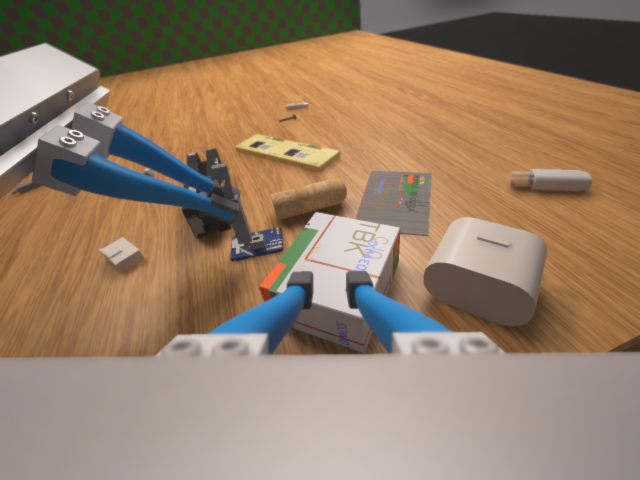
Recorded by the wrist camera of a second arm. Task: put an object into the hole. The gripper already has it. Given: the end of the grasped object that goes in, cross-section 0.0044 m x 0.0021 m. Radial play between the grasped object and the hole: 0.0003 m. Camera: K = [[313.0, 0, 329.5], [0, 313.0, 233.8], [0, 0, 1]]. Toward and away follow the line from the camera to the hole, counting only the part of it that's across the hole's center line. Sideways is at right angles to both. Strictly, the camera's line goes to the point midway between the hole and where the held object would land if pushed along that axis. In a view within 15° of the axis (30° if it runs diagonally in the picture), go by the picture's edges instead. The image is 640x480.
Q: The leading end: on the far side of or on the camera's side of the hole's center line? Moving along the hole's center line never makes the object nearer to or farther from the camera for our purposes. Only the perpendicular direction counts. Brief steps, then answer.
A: Leading end at [247, 246], hole at [256, 238]
Gap along the axis ≈ 0.2 mm
Pushed straight in, it lands at [247, 246]
Its miss has a component of 4.8 px towards the camera
Scale that way ≈ 0.89 px/mm
Offset = 4.8 / 0.89 = 5.4 mm
Answer: Camera's side
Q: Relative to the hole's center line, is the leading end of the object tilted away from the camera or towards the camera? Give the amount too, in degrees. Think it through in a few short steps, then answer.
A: If it were straight, the object would be seen about 52° from end-on
It's seen about 56° from end-on
Its back end leans 56 - 52 = 4° away from the camera, so its leading end points towards the camera
Answer: 4° towards
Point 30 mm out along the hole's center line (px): [244, 203]
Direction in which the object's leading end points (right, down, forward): [0.12, 0.80, 0.58]
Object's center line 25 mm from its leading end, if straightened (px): [236, 217]
